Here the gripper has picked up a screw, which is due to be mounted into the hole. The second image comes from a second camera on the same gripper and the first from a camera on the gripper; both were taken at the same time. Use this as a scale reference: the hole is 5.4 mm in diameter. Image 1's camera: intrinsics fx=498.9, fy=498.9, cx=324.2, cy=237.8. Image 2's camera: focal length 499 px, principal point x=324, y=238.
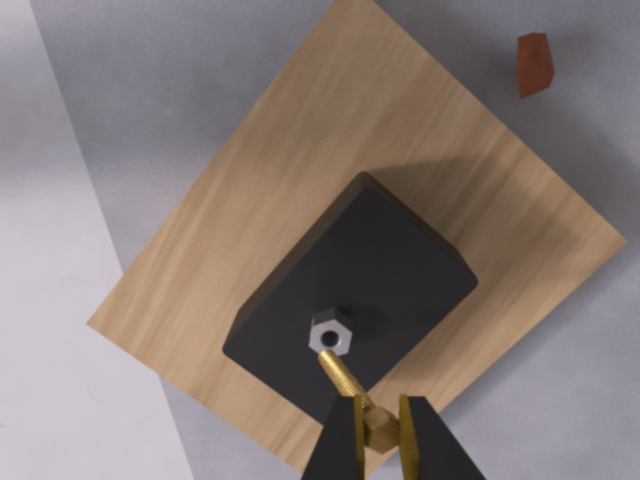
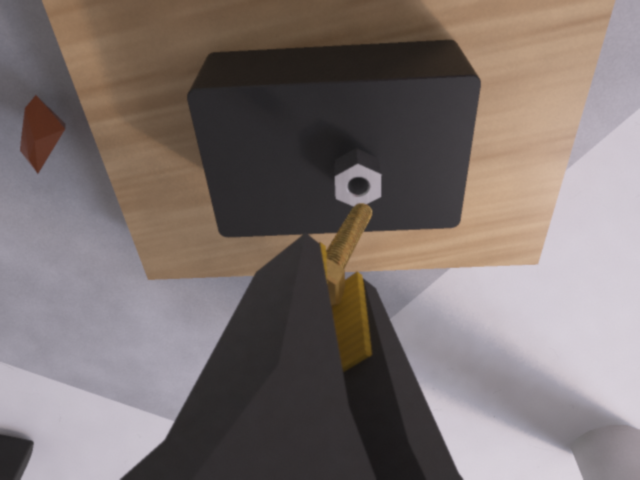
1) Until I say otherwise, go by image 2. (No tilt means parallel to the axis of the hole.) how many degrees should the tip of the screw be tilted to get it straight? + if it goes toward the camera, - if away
+15°
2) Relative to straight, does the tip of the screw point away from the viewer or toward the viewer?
away
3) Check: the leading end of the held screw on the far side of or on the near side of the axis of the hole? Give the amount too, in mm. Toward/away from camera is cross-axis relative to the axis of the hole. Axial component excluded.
far side, 0.8 mm
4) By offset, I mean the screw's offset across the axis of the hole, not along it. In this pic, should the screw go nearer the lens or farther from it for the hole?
Nearer
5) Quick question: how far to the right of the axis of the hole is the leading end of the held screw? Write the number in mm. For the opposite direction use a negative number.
0.4
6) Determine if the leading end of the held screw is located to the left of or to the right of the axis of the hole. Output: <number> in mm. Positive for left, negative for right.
-0.4
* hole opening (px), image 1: x=330, y=339
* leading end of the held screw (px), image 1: x=326, y=356
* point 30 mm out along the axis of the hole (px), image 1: x=328, y=403
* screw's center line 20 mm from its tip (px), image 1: x=354, y=394
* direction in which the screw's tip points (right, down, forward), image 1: [-0.32, -0.23, 0.92]
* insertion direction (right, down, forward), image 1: [0.03, -0.31, 0.95]
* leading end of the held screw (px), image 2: x=362, y=211
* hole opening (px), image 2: x=358, y=186
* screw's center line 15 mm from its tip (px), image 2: x=347, y=238
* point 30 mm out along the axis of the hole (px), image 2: x=366, y=266
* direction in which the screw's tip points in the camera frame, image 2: [0.28, -0.42, 0.86]
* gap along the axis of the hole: 9.7 mm
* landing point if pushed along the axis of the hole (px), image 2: x=359, y=189
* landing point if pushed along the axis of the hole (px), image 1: x=327, y=338
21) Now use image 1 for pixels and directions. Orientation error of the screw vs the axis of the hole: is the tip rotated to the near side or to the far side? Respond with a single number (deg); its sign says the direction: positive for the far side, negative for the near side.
4
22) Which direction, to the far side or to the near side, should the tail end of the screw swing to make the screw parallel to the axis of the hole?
far side
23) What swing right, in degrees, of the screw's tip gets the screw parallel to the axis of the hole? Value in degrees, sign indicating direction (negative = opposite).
20
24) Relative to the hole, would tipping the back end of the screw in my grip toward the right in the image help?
No
